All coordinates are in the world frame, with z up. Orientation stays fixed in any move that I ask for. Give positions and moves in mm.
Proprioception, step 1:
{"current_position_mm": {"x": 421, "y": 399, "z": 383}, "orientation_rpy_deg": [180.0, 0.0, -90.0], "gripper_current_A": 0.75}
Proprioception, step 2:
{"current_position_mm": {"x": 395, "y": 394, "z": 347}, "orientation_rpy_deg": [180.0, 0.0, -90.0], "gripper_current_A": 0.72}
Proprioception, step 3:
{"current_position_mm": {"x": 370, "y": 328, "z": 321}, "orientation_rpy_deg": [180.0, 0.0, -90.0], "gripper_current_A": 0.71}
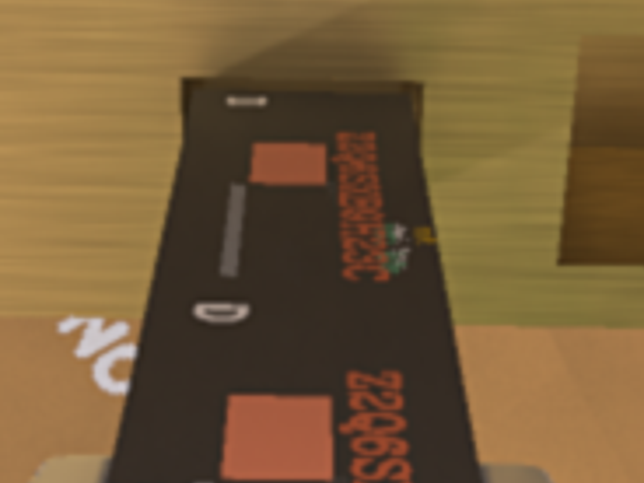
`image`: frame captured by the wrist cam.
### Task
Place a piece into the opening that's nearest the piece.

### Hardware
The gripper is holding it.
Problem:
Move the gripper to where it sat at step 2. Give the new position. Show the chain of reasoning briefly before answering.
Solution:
Now at {"x": 370, "y": 328, "z": 321}
Move by {"x": 25, "y": 66, "z": 26}
x: 370 + 25 = 395
y: 328 + 66 = 394
z: 321 + 26 = 347
=> {"x": 395, "y": 394, "z": 347}
